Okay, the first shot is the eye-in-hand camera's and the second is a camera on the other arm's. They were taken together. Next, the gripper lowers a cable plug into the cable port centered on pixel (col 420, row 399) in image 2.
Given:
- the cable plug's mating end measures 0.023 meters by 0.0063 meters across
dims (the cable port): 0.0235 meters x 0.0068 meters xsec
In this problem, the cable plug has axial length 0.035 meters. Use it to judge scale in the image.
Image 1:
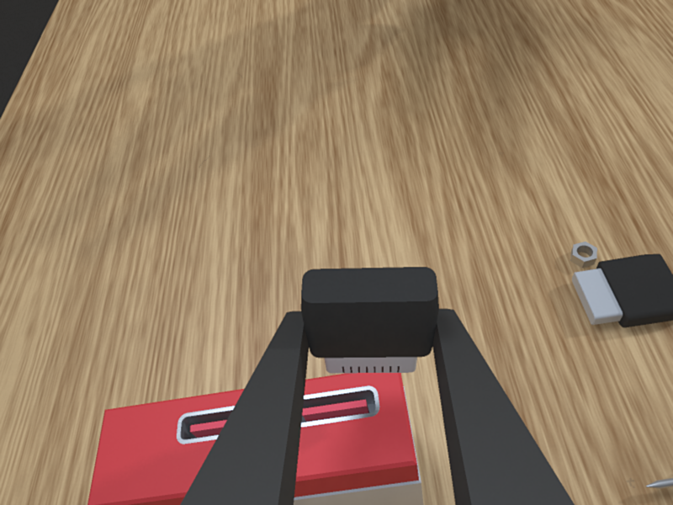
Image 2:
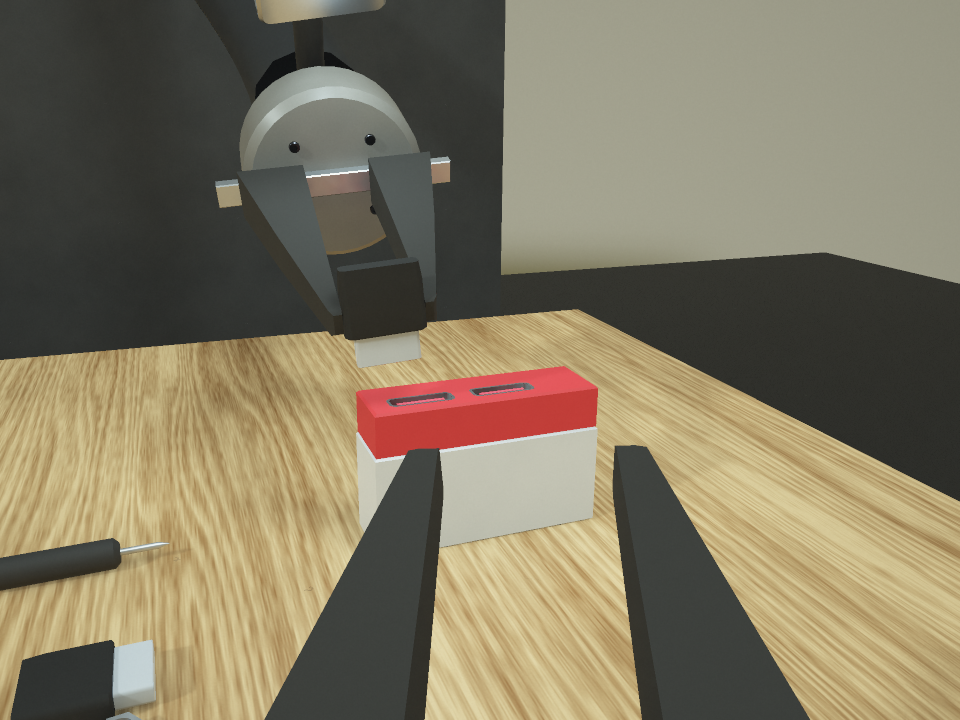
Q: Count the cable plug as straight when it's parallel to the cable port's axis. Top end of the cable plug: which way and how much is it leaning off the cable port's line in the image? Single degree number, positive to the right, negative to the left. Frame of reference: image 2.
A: -5.0°
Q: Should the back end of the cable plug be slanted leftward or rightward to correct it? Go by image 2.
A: It should be slanted rightward.
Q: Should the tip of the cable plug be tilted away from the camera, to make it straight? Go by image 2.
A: No
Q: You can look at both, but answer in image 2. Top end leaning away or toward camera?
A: toward
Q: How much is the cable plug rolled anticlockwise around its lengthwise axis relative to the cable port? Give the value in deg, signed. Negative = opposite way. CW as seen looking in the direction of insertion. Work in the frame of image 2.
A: -6.3
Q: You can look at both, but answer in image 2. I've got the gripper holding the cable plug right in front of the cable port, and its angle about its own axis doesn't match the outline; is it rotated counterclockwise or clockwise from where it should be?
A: It's rotated 6.3° clockwise from where it should be.
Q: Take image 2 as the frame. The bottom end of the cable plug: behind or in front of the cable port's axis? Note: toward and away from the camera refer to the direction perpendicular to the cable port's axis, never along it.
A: in front
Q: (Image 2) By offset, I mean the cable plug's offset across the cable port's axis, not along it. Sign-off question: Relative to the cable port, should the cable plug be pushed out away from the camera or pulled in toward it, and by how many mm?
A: Out away from the camera, 7 mm
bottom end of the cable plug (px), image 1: (370, 362)
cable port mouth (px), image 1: (333, 406)
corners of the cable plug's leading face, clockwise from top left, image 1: (326, 351), (414, 350), (416, 373), (325, 373)
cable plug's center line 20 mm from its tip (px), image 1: (369, 322)
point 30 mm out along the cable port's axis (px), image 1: (313, 360)
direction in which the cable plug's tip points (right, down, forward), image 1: [0.06, 0.61, 0.79]
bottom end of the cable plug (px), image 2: (389, 361)
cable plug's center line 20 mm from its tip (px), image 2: (382, 307)
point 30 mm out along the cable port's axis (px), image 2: (419, 321)
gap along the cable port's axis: 17 mm
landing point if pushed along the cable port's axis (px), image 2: (390, 406)
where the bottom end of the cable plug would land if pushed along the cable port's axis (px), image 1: (376, 388)
